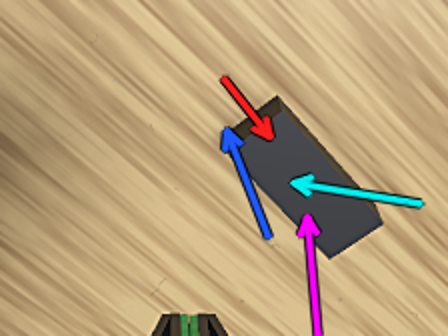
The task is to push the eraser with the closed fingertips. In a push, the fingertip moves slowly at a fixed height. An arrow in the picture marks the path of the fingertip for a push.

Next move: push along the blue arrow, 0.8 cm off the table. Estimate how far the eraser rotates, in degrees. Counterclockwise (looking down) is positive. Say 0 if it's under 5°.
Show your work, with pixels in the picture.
The push goes from (268, 236) to (226, 131).
In the picture, it goes mostly up.
The center of mass is at (304, 179).
The push's line passes left of the center of mass.
Pushing up, left of the center of mass, turns it clockwise.
Answer: -13
